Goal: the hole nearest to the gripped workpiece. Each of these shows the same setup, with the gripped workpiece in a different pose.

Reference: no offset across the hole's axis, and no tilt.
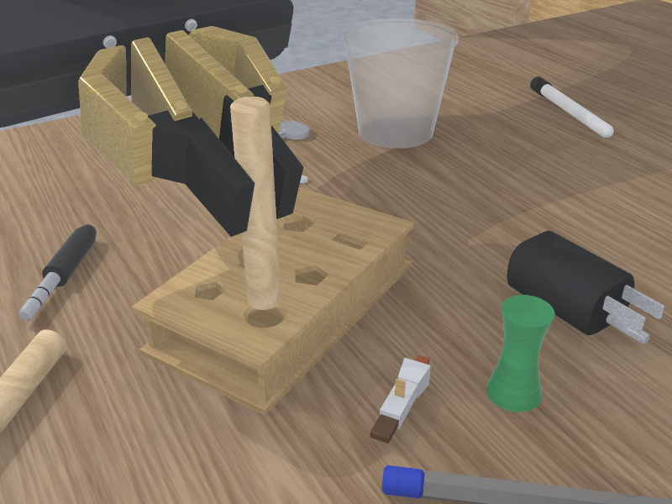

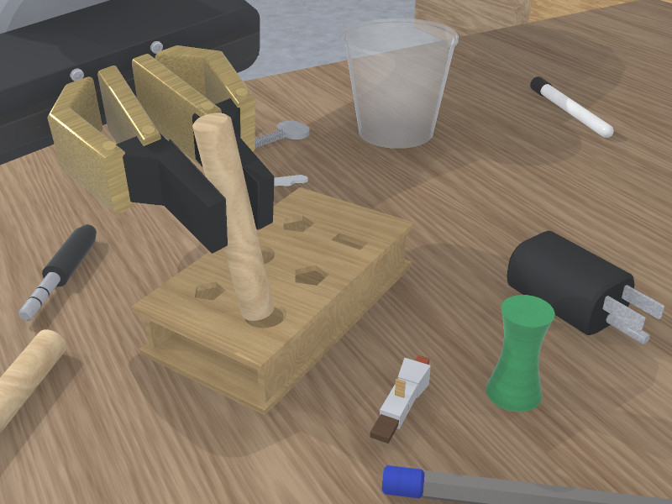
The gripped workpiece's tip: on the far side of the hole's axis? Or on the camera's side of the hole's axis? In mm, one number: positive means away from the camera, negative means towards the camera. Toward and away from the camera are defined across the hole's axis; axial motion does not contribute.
-0.2
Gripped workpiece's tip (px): [257, 312]
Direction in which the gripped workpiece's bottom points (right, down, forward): [0.13, 0.82, 0.56]

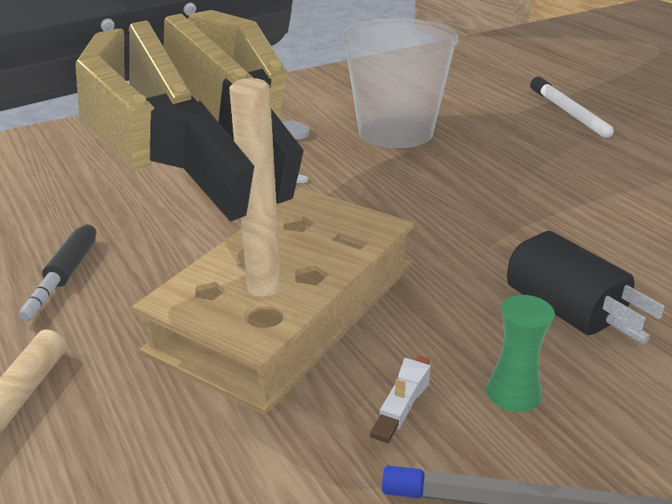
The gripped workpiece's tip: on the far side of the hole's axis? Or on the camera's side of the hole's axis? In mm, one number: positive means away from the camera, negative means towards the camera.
-0.2
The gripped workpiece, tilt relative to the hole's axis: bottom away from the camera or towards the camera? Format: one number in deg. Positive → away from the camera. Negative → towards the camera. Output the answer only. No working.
0
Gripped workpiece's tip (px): [264, 288]
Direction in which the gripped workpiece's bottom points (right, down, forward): [0.01, 0.84, 0.55]
